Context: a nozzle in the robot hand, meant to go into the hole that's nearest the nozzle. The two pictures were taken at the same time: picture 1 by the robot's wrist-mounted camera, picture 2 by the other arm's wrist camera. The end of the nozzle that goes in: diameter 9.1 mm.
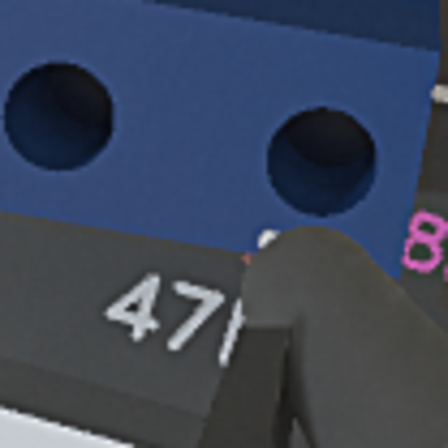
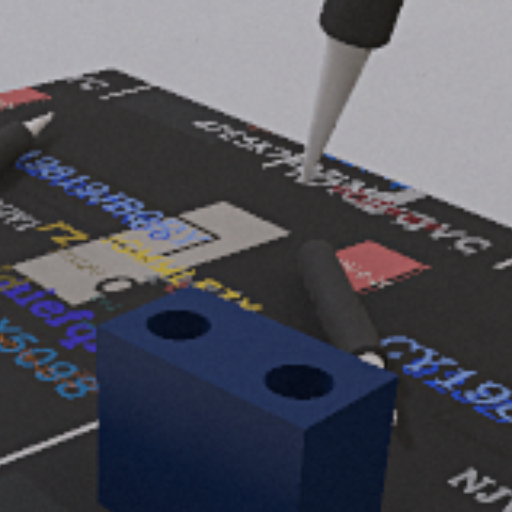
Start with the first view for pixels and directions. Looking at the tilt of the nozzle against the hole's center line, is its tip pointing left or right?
left
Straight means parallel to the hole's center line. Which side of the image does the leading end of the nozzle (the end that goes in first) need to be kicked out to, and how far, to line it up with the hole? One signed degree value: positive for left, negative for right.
-12°
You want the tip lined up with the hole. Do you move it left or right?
right
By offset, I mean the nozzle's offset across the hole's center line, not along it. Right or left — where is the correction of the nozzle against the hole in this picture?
Right
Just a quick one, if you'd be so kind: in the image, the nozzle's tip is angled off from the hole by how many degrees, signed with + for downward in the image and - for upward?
+5°
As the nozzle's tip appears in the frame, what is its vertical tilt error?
Tip tilted down
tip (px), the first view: (269, 239)
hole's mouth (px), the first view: (322, 162)
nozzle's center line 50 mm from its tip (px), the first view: (343, 341)
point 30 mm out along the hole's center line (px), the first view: (307, 218)
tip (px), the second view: (303, 181)
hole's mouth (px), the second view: (299, 381)
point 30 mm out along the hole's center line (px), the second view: (310, 251)
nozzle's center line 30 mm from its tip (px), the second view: (353, 33)
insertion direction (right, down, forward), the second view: [0.00, 0.84, 0.54]
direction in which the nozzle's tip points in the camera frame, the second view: [-0.22, 0.78, 0.58]
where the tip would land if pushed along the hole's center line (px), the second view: (288, 374)
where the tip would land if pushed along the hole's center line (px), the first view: (296, 153)
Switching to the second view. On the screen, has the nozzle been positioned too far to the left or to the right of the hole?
It has been positioned too far to the left.
